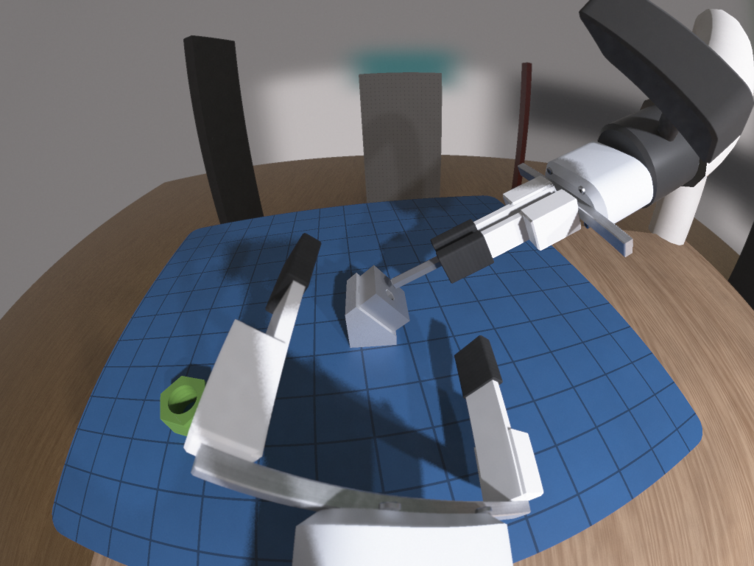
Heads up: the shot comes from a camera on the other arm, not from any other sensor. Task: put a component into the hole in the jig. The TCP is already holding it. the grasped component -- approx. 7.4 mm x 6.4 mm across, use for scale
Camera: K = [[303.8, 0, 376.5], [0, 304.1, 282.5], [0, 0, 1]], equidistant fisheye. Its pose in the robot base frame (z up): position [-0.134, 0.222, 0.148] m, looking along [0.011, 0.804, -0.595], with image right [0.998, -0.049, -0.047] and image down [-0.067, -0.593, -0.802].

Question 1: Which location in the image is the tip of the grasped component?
[393, 283]
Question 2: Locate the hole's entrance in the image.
[390, 294]
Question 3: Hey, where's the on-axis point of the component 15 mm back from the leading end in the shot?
[415, 272]
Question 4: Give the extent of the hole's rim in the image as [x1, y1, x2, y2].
[385, 289, 394, 299]
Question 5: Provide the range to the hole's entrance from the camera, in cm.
18.7 cm
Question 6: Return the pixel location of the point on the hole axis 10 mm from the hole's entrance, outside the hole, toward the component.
[402, 285]
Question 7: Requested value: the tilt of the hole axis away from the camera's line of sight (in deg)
68.5
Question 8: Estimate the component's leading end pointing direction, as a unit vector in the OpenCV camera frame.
[-0.86, 0.44, 0.26]
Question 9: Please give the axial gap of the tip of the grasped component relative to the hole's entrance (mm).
7
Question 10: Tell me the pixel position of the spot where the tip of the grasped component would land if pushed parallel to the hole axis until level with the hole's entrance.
[384, 290]
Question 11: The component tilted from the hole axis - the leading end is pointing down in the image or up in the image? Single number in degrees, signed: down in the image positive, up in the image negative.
-10.5
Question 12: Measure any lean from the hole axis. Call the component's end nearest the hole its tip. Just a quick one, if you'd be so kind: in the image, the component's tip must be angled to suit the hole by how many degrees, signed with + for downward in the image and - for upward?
+10.5°
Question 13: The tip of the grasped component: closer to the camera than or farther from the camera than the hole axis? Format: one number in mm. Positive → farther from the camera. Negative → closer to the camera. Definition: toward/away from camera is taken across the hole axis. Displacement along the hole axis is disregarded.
-2
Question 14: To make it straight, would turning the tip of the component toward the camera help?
No
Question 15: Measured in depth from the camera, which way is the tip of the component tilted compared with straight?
Toward the camera
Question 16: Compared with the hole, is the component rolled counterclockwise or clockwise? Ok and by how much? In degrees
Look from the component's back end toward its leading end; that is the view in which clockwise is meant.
Hard to tell from this view: somewhere between 16.0 degrees clockwise and 22.0 degrees counterclockwise. I'd look again from closer, or from another side.
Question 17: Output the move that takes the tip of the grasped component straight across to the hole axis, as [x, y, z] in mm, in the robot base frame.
[3.0, -0.3, -3.6]
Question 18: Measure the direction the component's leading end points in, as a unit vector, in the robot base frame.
[-0.89, -0.01, -0.46]
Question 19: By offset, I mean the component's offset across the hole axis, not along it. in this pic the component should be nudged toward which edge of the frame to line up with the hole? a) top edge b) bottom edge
b
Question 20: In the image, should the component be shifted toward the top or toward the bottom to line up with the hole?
Toward the bottom
